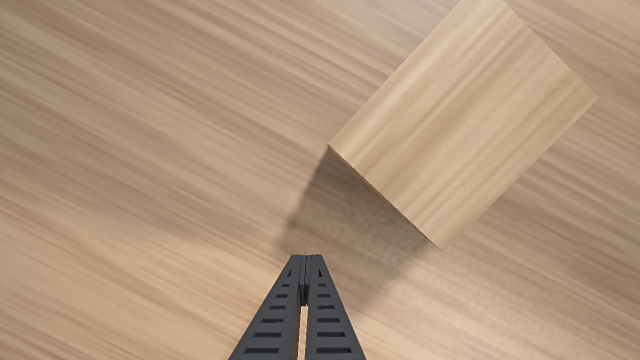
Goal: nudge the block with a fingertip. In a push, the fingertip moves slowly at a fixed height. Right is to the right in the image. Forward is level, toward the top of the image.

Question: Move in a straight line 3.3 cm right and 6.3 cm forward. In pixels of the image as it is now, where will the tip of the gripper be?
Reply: [380, 129]

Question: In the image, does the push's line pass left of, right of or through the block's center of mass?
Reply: Left of it

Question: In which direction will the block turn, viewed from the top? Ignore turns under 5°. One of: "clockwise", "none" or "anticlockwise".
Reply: clockwise
